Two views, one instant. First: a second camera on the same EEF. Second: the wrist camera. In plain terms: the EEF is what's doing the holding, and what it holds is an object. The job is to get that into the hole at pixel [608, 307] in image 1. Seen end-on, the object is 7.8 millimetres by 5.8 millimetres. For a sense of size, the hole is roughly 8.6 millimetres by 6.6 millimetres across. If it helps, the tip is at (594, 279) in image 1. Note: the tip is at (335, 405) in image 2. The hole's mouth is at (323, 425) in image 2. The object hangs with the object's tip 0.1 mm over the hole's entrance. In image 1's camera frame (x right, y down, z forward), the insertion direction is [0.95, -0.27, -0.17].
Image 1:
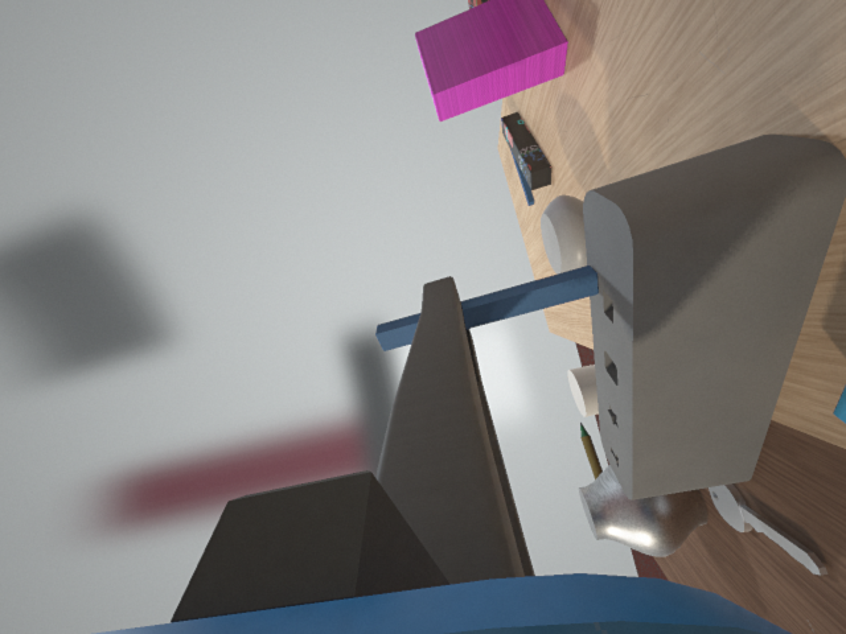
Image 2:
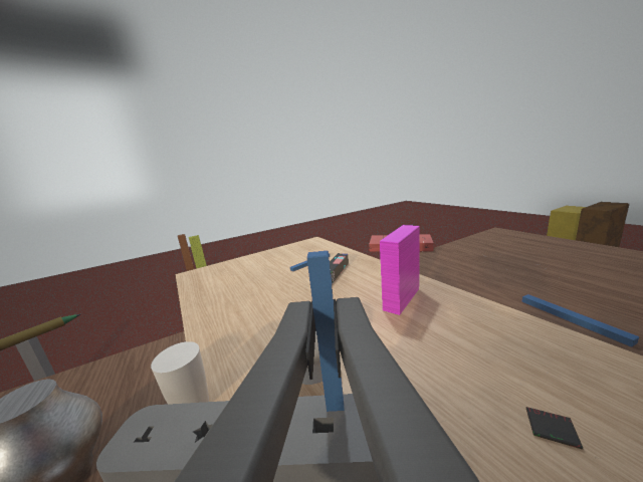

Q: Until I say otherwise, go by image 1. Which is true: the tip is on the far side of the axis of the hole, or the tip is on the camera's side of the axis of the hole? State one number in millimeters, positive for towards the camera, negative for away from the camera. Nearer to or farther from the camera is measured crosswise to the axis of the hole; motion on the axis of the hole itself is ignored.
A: -4
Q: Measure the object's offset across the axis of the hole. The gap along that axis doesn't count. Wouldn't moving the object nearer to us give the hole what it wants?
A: Yes
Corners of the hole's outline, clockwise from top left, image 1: (602, 289), (612, 300), (613, 324), (603, 312)
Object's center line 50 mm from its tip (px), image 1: (442, 321)
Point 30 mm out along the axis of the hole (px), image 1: (509, 332)
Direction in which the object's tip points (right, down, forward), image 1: [0.95, -0.27, -0.17]
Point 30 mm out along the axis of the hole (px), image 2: (315, 367)
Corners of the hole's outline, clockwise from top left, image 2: (313, 418), (333, 417), (333, 432), (312, 433)
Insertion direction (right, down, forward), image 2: [0.10, 0.95, 0.29]
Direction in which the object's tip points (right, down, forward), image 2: [0.10, 0.95, 0.29]
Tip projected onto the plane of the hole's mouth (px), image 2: (335, 406)
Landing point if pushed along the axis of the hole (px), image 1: (595, 279)
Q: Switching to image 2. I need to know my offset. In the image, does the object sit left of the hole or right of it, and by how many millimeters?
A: Right of it, 6 mm
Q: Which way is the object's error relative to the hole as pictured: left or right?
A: Right
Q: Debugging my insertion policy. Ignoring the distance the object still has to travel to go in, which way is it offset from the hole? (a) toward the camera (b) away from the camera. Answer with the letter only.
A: b
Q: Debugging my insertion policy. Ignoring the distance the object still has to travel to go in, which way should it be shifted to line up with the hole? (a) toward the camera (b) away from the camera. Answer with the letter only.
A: a
